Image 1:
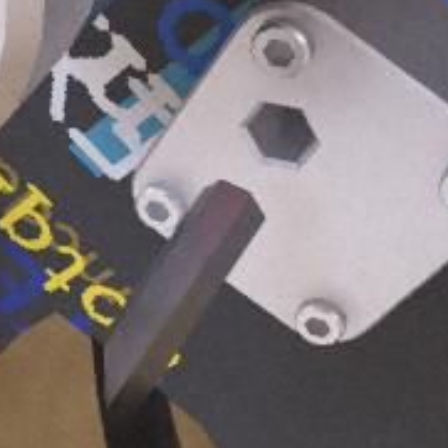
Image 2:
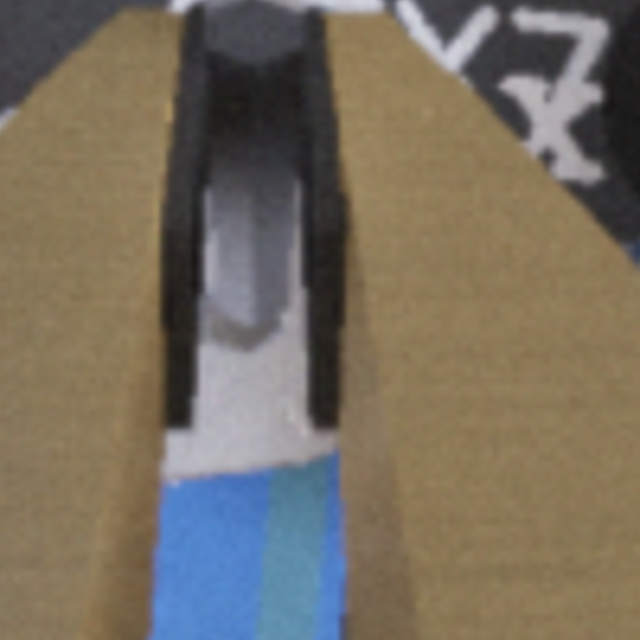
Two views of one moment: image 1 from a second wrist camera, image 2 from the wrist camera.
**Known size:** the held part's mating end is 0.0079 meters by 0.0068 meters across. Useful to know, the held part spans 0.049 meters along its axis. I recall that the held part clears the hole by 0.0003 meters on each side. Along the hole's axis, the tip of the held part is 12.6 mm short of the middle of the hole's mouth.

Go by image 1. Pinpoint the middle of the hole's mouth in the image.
(278, 136)

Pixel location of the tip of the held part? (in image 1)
(236, 200)

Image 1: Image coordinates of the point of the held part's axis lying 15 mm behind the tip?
(165, 305)

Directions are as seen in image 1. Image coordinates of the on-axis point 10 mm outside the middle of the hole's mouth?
(247, 186)

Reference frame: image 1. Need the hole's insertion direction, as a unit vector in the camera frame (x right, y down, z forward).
[0.46, -0.69, 0.56]

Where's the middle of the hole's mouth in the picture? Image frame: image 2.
(242, 310)

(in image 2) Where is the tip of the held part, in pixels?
(252, 292)

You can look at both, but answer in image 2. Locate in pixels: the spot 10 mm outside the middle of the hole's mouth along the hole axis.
(249, 298)

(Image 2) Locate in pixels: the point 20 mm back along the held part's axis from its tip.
(253, 176)

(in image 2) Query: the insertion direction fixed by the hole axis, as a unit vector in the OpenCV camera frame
[-0.04, 0.25, 0.97]

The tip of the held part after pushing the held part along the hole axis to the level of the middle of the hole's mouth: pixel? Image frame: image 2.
(244, 308)

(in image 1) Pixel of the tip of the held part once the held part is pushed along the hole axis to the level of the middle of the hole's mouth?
(276, 136)

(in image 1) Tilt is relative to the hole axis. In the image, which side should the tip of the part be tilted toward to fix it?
Left

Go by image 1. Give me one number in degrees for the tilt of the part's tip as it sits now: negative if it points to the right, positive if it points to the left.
-2°

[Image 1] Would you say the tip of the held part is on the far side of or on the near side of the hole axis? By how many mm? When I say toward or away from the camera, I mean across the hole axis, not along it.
0 mm

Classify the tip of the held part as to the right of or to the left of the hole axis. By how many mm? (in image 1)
0 mm

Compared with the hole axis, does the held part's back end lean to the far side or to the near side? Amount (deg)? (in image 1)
21° to the far side

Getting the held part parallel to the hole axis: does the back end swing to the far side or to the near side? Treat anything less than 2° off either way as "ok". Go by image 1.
near side

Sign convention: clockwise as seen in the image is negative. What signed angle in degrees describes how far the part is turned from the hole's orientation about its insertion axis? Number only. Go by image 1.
-10

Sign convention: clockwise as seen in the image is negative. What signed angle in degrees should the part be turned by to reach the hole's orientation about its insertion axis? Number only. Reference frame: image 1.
10
